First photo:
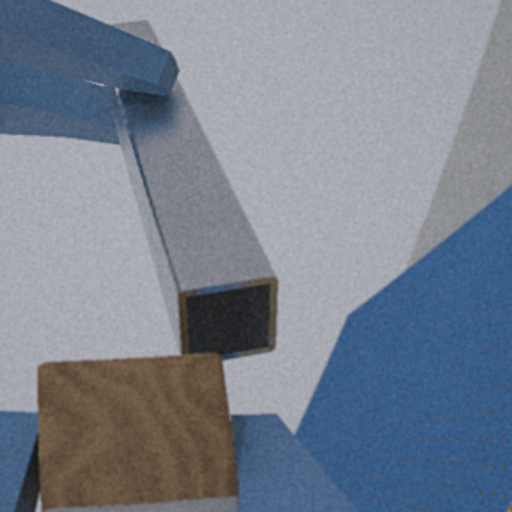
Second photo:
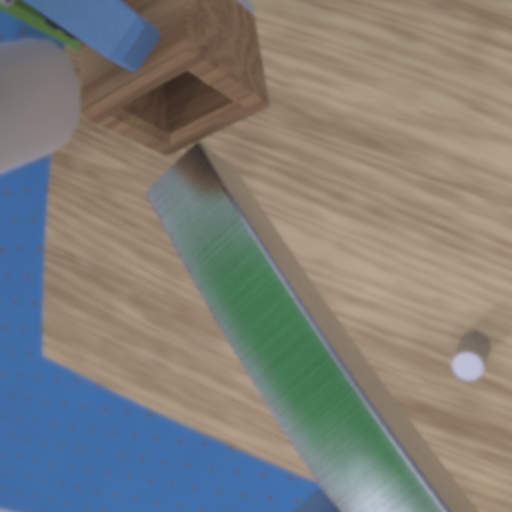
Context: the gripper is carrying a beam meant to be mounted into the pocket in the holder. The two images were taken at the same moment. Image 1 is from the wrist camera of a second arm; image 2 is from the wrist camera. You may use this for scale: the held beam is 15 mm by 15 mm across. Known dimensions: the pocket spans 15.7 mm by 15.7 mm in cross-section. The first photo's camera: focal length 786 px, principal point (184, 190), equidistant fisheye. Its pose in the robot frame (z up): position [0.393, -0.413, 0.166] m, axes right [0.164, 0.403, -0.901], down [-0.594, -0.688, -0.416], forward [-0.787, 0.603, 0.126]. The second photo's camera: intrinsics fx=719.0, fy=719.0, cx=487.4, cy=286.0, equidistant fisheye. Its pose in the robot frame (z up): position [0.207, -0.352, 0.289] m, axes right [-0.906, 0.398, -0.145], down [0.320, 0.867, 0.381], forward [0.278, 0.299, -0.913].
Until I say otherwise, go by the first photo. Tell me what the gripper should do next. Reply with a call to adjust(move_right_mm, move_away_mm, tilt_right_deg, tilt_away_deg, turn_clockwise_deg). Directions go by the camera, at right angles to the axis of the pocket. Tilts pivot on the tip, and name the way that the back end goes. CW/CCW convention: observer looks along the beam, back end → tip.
adjust(-16.2, 7.3, 7, -23, -3)
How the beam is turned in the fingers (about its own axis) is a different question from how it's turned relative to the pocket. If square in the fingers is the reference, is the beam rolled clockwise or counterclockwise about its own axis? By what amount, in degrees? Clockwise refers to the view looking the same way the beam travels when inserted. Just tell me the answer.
18° counterclockwise
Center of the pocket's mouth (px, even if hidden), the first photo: (128, 391)
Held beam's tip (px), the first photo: (229, 323)
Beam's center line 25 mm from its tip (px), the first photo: (194, 232)
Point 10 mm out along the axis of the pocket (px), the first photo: (124, 333)
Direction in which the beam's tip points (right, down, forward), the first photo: [0.19, 0.50, -0.85]
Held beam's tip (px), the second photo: (192, 181)
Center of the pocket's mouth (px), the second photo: (177, 110)
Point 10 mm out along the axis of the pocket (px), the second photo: (183, 158)
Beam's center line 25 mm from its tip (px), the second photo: (246, 271)
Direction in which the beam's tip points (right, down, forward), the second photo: [-0.60, -0.73, 0.33]
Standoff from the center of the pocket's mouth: 6 mm
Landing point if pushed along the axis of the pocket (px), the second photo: (188, 153)
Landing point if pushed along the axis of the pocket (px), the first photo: (234, 361)
